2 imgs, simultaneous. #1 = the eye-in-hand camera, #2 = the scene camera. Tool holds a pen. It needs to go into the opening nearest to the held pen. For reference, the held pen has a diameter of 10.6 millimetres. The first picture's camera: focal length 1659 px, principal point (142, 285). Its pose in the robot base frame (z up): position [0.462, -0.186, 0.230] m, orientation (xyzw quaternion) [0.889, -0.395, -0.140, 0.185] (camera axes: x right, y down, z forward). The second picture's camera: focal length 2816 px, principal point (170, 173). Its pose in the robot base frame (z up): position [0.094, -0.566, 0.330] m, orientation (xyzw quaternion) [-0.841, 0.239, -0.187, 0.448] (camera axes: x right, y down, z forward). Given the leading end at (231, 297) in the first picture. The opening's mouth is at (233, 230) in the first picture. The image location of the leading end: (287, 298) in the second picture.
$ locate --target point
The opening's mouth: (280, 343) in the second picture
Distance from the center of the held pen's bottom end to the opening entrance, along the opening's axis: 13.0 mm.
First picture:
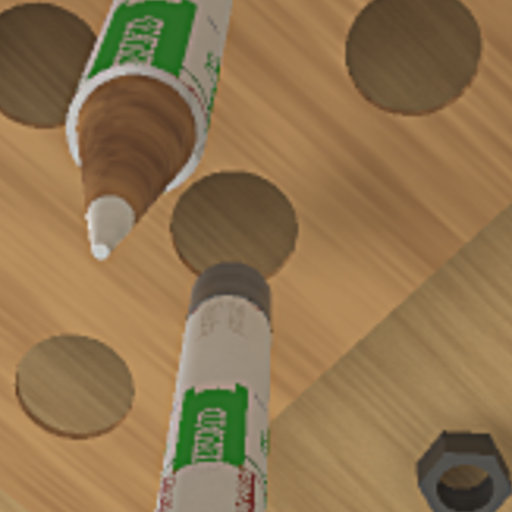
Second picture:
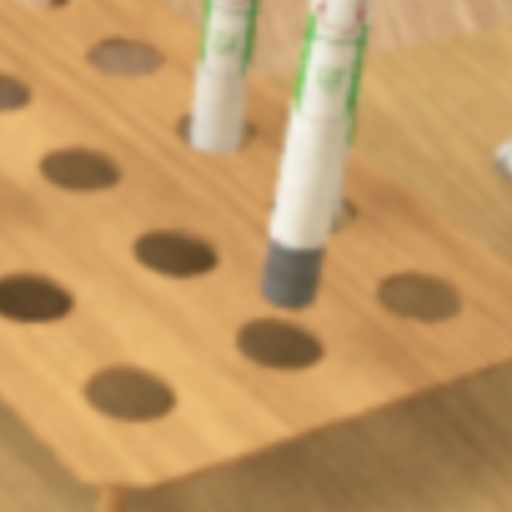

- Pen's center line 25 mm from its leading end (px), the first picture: (224, 372)
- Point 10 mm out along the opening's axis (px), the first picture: (229, 261)
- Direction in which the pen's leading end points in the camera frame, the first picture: [0.08, -0.34, 0.93]
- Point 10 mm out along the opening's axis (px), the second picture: (287, 300)
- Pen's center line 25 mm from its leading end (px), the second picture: (309, 180)
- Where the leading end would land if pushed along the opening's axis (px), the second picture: (278, 354)
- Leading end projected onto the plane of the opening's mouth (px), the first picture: (236, 255)
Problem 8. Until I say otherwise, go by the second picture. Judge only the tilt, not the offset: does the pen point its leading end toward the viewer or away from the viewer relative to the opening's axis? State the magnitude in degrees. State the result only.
Toward, 6°
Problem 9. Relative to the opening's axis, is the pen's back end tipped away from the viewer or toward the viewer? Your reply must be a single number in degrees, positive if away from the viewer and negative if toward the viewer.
6
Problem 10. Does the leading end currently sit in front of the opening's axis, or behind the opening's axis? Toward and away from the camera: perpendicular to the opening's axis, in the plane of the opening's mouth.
In front
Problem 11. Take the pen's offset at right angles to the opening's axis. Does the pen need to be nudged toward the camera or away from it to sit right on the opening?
Away from it
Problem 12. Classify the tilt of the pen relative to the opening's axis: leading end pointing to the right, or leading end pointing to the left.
Left
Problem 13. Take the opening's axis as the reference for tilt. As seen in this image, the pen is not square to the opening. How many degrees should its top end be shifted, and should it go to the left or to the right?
2 degrees, to the left
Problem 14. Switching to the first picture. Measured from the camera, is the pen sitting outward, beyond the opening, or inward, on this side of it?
Outward
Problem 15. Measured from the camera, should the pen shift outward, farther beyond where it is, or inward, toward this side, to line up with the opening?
Inward
